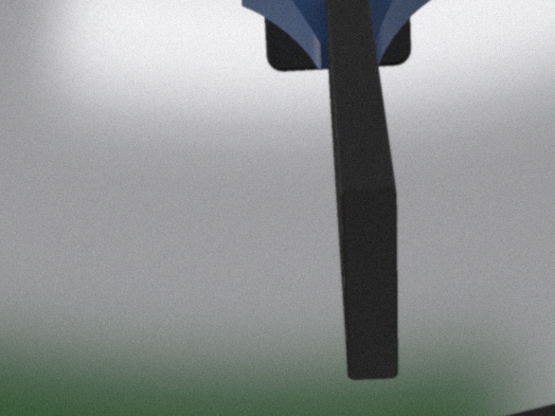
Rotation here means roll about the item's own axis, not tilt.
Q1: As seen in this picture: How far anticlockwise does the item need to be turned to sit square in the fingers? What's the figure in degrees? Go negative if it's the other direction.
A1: 0
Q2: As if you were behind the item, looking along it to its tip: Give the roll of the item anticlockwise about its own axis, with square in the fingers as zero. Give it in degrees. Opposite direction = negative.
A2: 0
